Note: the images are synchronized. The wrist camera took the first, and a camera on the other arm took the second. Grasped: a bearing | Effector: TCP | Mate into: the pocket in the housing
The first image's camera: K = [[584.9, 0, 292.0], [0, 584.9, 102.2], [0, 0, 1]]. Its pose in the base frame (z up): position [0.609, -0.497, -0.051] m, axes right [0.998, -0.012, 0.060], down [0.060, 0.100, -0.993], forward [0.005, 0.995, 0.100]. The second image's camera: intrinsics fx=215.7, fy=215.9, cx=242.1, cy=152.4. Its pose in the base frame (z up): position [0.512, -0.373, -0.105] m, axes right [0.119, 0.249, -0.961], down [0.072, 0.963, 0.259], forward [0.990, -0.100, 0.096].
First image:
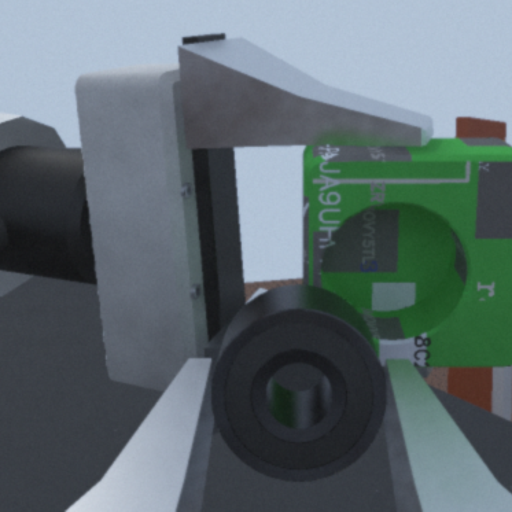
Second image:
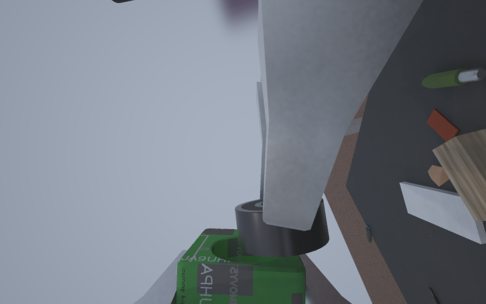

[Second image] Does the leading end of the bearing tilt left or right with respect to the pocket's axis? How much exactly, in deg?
8.6° right
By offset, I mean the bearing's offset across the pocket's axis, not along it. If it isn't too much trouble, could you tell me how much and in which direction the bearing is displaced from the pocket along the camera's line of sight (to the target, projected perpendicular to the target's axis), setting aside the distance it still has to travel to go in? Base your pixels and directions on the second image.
25.9 mm toward the camera
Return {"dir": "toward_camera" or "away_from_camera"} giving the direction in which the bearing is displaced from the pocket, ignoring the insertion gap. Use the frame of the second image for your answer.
{"dir": "toward_camera"}
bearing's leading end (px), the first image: (298, 362)
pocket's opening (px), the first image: (394, 274)
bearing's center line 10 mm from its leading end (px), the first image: (298, 381)
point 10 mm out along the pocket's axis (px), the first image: (400, 292)
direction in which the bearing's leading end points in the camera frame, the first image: [0.00, -0.03, 1.00]
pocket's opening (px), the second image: (246, 247)
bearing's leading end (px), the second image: (282, 238)
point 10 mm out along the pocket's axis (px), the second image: (247, 229)
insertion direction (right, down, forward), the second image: [-0.02, 1.00, -0.07]
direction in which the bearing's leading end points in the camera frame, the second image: [0.13, 0.99, -0.08]
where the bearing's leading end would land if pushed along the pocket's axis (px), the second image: (282, 270)
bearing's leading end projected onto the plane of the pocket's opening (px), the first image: (298, 331)
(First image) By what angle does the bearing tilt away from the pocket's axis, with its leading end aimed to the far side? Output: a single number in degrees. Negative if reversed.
8.4
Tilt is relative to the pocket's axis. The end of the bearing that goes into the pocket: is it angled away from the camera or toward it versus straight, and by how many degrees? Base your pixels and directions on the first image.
Away from the camera, 8.4°
